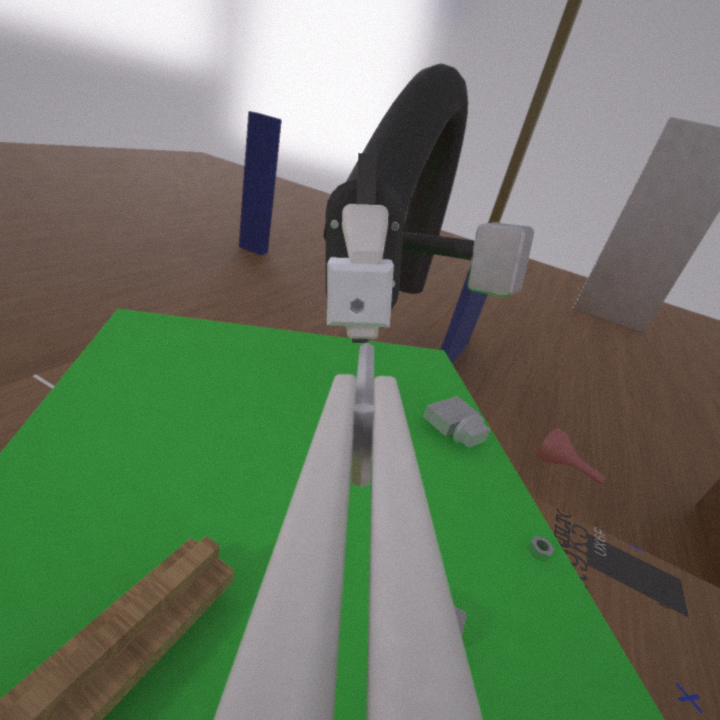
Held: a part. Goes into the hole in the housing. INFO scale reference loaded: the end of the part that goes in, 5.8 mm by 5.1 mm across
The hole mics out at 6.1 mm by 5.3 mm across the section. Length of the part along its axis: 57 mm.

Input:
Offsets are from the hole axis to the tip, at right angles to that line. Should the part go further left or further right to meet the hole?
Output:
left

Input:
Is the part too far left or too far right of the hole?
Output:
right

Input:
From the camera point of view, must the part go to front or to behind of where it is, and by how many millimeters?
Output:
To front, 13.7 mm

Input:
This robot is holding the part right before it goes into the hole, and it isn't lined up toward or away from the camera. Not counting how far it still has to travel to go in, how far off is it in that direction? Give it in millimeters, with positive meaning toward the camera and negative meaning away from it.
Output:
-13.7 mm
